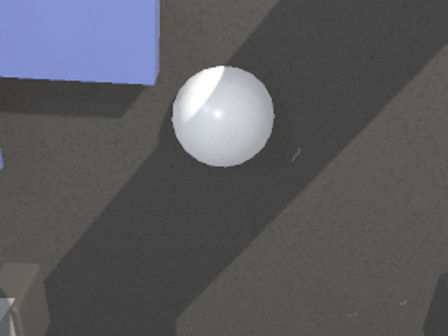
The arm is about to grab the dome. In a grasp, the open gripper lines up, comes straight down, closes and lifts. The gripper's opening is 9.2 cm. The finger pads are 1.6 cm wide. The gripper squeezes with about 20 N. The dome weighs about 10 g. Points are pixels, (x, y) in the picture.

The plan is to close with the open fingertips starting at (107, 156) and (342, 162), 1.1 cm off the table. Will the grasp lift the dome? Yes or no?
No
